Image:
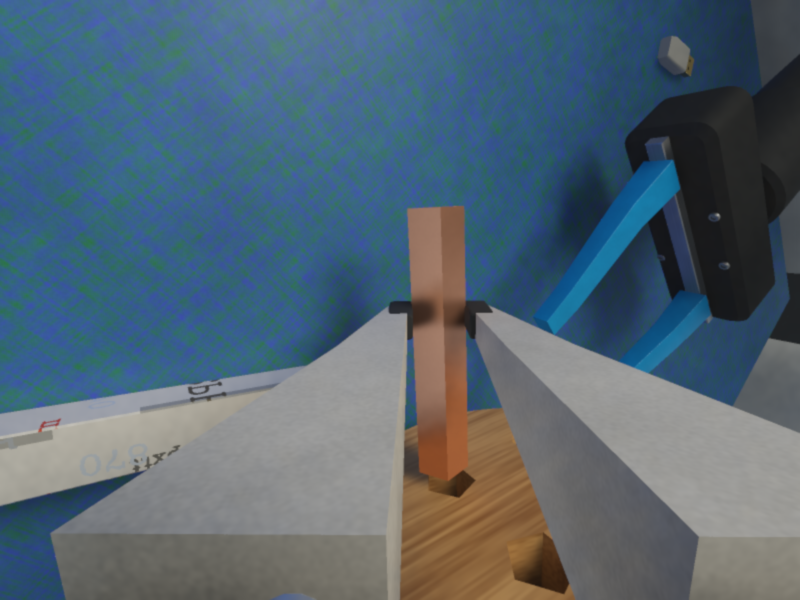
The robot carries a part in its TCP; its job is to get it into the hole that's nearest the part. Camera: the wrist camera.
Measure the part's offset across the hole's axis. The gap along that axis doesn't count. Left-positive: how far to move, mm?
-3 mm
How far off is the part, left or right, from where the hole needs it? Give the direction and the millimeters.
3 mm left
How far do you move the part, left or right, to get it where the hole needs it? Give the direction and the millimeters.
3 mm right
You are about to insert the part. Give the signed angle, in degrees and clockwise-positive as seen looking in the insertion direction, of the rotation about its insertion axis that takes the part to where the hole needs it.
-7°
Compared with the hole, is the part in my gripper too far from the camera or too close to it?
It's too far from the camera.
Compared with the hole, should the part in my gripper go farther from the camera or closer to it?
It should go closer to the camera.
